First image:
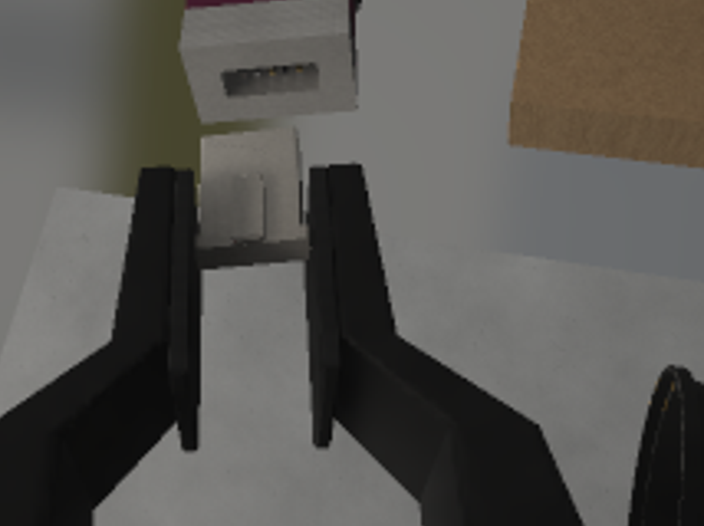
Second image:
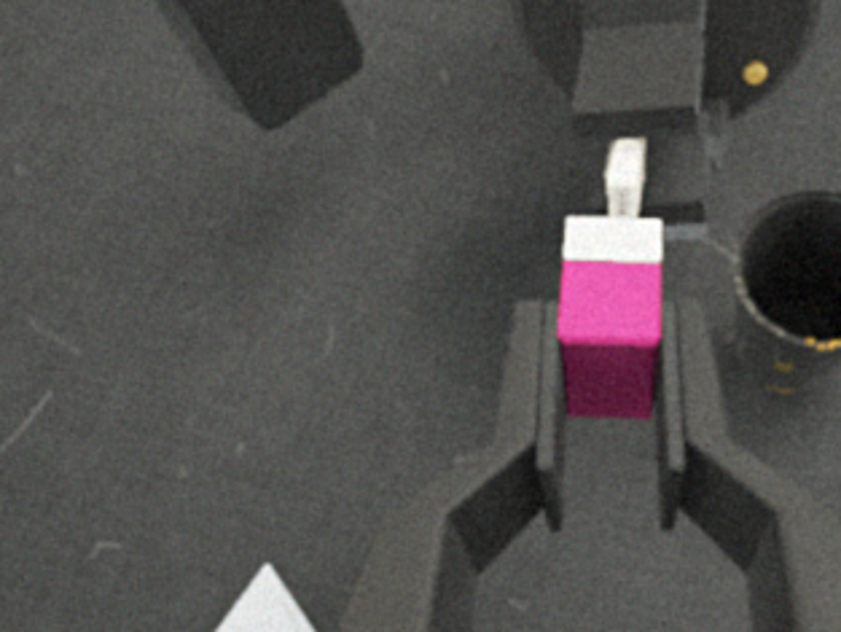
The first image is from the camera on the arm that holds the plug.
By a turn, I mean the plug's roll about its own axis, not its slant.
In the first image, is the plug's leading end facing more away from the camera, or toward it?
Away
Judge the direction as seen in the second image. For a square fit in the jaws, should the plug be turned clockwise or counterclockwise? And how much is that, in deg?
Counterclockwise, 8.3°
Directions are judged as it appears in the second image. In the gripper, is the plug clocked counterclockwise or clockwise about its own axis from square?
Clockwise
